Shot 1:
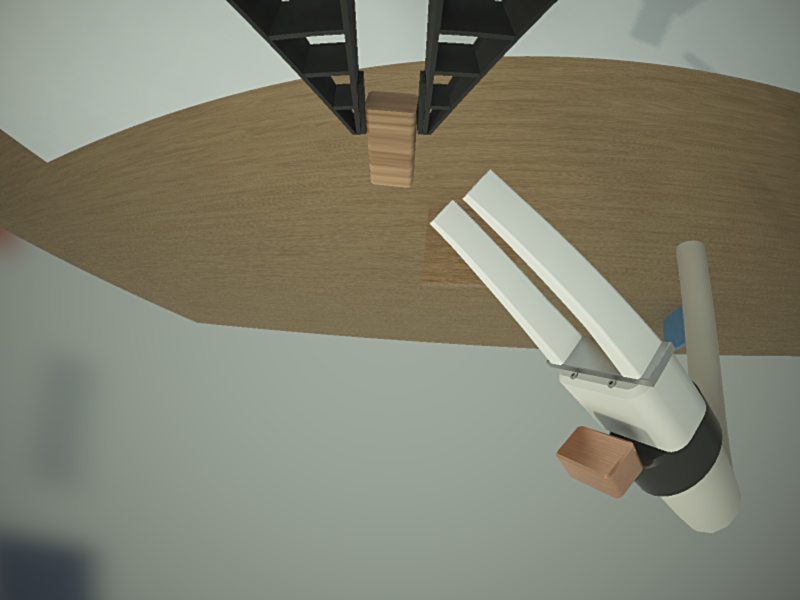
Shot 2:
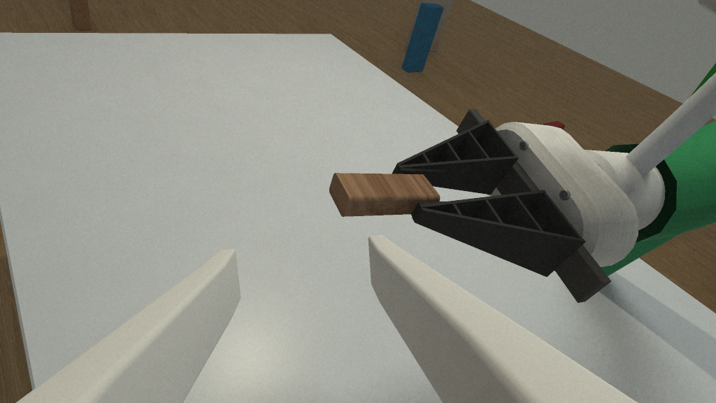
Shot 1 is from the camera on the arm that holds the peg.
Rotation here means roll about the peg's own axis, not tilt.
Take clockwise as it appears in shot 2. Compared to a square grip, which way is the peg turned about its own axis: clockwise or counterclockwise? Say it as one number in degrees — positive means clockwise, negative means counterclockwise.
-8
